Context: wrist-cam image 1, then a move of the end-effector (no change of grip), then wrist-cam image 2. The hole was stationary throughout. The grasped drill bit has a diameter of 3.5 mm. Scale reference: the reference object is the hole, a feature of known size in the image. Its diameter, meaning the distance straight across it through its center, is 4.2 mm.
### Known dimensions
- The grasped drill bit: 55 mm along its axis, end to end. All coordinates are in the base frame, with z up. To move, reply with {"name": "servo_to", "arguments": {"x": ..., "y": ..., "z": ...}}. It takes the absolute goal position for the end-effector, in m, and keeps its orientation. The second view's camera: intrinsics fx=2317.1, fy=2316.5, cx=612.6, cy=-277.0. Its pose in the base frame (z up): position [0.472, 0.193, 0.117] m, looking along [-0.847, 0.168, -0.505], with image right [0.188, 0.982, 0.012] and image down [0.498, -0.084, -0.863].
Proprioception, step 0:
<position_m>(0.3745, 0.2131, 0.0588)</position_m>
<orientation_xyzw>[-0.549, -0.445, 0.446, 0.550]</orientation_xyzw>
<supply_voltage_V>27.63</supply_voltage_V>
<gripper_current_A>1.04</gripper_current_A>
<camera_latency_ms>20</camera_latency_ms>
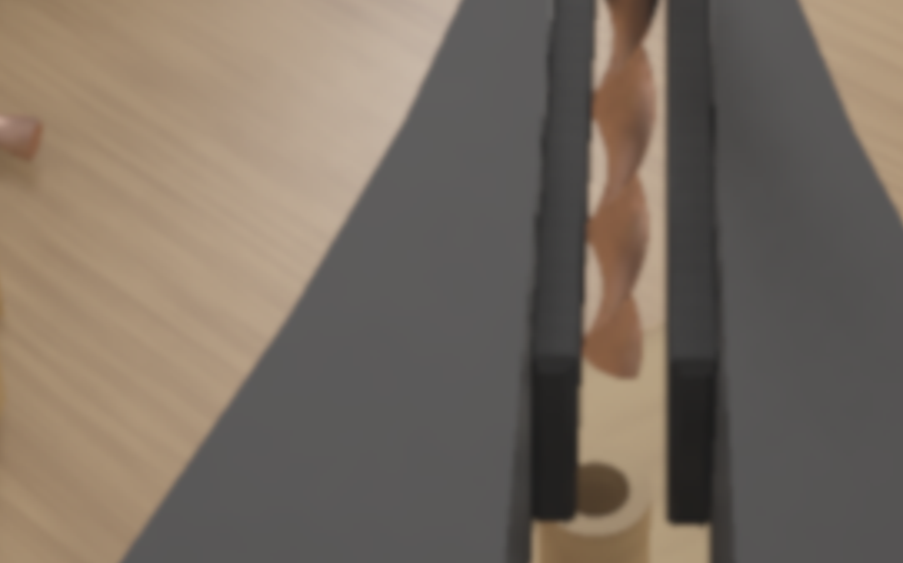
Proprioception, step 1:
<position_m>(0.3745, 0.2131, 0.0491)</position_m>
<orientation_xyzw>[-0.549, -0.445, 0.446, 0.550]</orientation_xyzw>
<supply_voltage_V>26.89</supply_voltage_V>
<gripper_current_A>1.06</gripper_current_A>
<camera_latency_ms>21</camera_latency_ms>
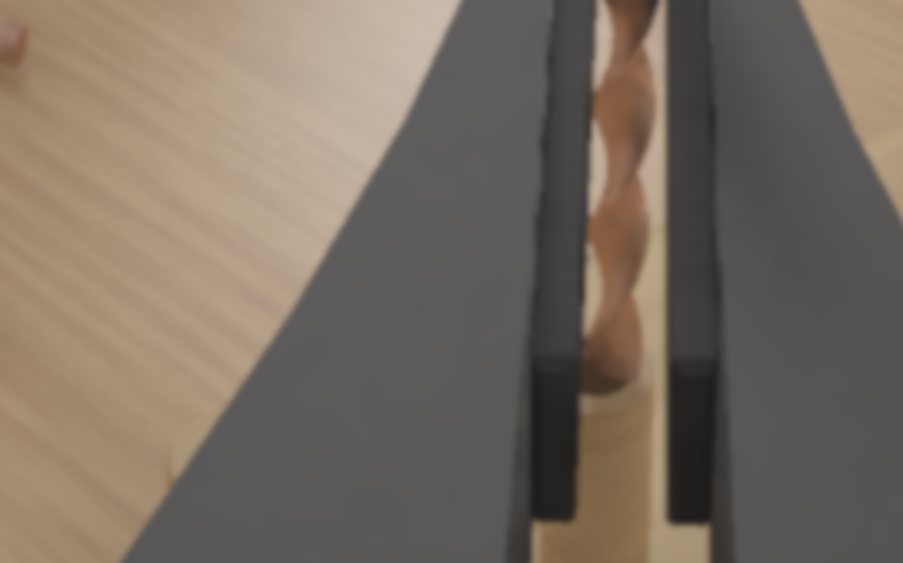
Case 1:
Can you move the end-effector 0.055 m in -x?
{"name": "servo_to", "arguments": {"x": 0.3195, "y": 0.2131, "z": 0.0491}}
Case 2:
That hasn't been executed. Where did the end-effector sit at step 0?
(0.3745, 0.2131, 0.0588)
